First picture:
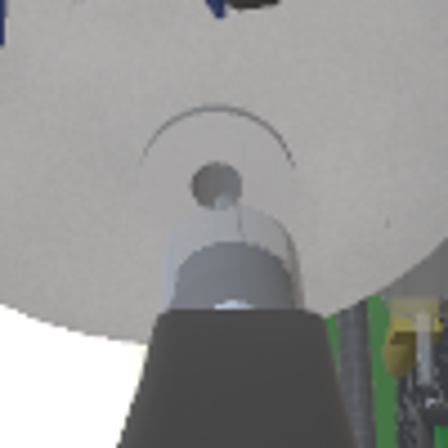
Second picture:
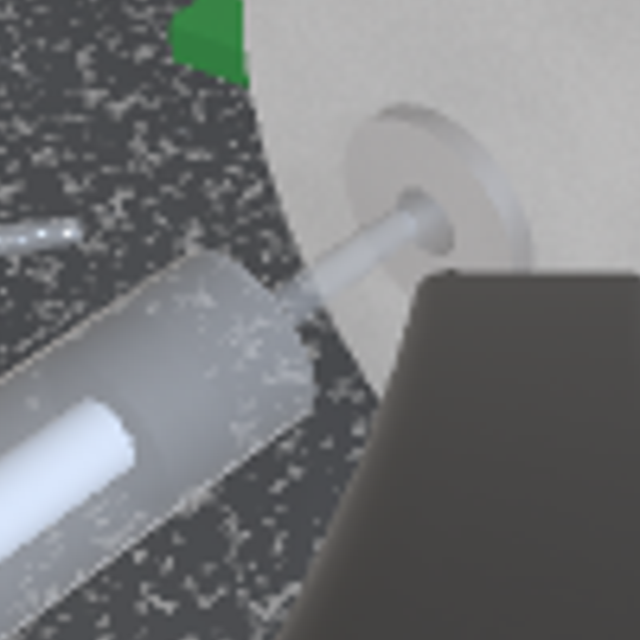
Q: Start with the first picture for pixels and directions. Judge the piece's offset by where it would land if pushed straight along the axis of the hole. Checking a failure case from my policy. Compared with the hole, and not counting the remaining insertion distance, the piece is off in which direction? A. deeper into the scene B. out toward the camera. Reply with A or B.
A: A
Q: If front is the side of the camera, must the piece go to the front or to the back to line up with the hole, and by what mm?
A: To the front, 2.2 mm.
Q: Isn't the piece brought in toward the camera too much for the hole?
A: No
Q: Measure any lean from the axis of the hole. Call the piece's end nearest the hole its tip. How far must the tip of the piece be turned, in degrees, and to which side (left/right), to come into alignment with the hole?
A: 2 degrees, right
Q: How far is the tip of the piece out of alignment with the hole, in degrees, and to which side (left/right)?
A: 2 degrees, left
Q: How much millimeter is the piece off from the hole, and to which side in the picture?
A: 1.3 mm to the right
